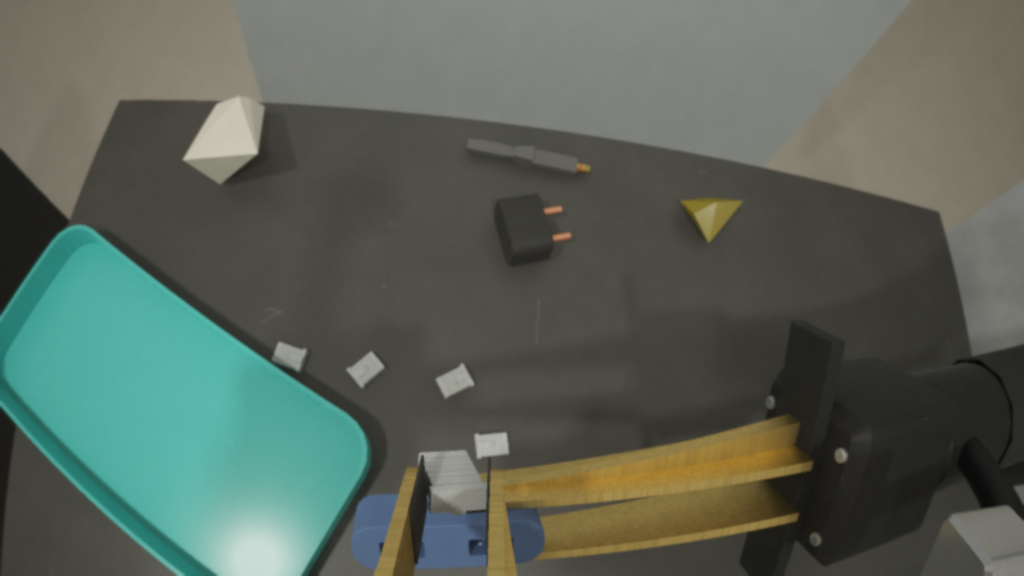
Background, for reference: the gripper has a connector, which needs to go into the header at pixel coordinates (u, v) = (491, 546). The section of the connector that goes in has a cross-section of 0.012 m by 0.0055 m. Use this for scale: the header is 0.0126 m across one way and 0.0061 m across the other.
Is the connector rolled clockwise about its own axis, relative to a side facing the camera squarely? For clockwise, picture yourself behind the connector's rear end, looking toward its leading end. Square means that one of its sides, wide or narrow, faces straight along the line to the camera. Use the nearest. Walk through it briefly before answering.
Across its leading end, its midline runs from [418, 461] to [465, 459]
Square to the camera, that would run from [419, 470] to [464, 450]
So it's rolled about 24° clockwise
Final answer: Yes
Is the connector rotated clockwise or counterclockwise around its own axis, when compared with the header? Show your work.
Across its leading end, its midline runs from [418, 461] to [465, 459]
Matched to the header, that would run from [418, 463] to [465, 456]
So it's rolled about 6° clockwise
Final answer: Clockwise
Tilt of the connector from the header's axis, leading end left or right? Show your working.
Leading end at [442, 460]
10 mm back along its center line: [452, 482]
If it were straight, that would be at [443, 482]
The difference has a component of 9.1 px right
At about 4.32 px/mm, that's 9.1 / 4.32 = 2.1 mm
Its rear end leans asin(2.1 / 10) = 12° that way, so its leading end points left
Final answer: Left
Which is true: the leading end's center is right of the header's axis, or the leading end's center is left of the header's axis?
Left
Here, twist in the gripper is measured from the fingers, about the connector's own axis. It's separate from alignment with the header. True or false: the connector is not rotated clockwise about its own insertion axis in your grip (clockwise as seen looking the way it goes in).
False
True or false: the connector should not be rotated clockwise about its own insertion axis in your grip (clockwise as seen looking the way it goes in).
True
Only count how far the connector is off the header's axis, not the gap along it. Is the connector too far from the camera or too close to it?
Too close to the camera, by 32.3 mm.
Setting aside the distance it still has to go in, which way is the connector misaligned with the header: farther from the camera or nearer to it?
Nearer
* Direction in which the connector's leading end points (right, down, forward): [-0.34, -0.25, 0.91]
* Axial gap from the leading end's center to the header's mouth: 3.1 mm
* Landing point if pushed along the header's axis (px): [441, 454]
